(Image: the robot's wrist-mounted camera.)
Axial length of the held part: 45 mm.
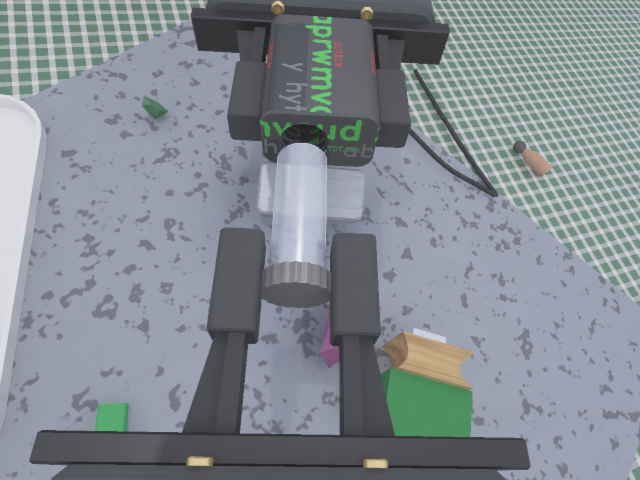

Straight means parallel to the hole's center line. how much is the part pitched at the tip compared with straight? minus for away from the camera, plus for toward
+3°
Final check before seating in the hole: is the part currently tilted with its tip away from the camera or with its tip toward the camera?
It is tilted with its tip 3° toward the camera.
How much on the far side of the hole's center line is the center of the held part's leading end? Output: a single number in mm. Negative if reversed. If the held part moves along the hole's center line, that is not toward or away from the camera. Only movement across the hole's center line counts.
-6
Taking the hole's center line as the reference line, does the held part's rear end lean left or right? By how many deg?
0 deg
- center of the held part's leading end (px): (302, 157)
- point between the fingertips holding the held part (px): (298, 241)
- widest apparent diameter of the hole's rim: 48 px
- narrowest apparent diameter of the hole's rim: 34 px
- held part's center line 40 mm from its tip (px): (297, 278)
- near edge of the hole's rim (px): (304, 123)
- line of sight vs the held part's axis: 52 deg
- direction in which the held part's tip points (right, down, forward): [0.01, -0.88, 0.47]
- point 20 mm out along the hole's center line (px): (302, 190)
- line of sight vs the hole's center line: 47 deg
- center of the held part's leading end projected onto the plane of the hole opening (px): (303, 128)
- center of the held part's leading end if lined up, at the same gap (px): (302, 170)
